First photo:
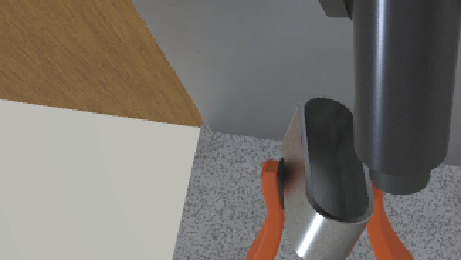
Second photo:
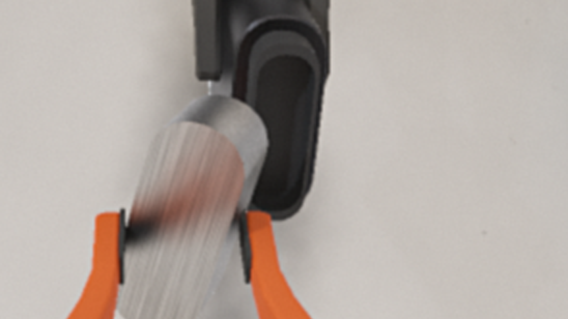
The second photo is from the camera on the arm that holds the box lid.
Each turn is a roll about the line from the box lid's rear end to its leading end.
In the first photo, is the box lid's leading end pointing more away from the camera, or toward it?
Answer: Toward
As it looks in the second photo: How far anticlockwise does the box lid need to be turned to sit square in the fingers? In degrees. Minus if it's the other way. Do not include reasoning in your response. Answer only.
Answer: 15
